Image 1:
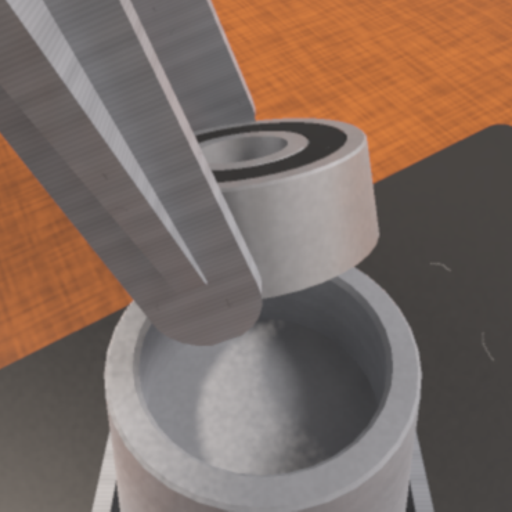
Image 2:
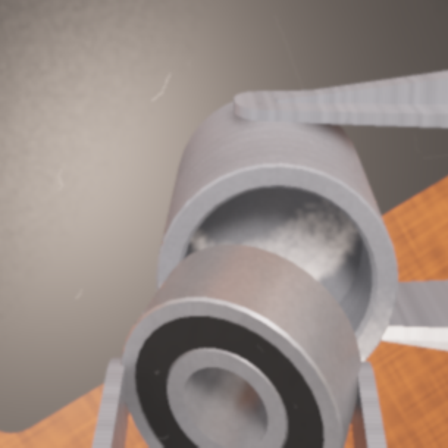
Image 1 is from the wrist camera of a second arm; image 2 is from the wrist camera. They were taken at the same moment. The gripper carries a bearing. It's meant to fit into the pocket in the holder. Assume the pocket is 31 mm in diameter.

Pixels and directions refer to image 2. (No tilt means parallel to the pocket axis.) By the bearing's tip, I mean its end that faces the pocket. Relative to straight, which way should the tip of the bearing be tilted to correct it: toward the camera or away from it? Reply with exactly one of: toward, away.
away
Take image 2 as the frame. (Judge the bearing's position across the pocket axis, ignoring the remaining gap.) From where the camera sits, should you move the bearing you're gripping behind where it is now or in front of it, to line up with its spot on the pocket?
In front
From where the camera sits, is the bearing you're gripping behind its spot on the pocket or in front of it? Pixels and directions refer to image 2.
Behind
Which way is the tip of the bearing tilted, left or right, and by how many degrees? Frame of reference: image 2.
Right, 20.2 degrees
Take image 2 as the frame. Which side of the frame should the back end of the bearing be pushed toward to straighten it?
Right
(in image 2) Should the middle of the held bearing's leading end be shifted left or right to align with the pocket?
right
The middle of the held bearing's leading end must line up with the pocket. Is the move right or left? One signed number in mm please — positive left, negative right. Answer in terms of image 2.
-3.8
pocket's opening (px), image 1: (262, 347)
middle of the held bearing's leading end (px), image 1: (253, 241)
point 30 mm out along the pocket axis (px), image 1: (262, 147)
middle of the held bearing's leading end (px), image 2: (254, 343)
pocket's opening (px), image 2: (277, 282)
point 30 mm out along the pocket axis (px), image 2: (287, 421)
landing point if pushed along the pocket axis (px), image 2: (253, 288)
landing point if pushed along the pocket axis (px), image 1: (254, 324)
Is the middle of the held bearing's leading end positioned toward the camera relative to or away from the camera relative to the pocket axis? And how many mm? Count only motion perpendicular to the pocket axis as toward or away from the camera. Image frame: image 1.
away, 3.7 mm
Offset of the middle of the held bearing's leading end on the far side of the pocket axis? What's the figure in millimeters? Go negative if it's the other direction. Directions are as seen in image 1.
3.7
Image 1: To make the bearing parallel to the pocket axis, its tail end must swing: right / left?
right
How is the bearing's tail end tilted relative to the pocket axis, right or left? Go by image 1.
left
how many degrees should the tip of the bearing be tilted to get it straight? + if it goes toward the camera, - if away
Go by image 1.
-19.8°
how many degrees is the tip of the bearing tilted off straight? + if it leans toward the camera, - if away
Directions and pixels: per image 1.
+19.8°
